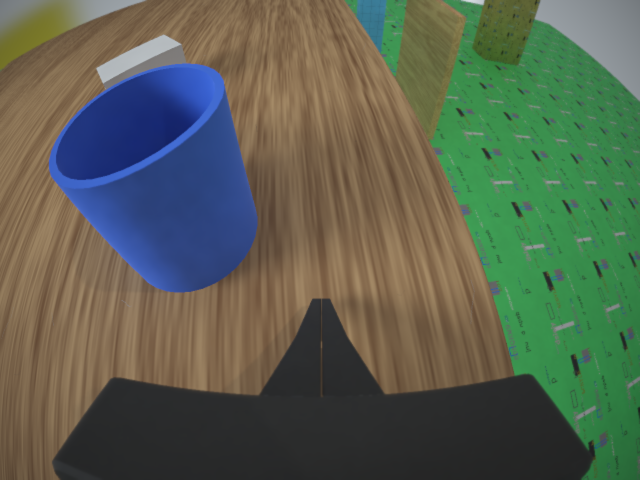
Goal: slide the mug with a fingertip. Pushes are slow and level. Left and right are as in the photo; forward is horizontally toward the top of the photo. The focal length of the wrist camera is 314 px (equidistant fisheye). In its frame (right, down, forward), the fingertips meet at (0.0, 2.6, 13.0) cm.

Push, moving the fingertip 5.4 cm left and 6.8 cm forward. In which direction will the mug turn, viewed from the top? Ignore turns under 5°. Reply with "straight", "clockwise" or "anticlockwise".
anticlockwise

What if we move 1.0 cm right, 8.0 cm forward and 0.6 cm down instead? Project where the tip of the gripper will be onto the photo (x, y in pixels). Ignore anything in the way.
(339, 172)

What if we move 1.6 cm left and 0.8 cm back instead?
(281, 318)
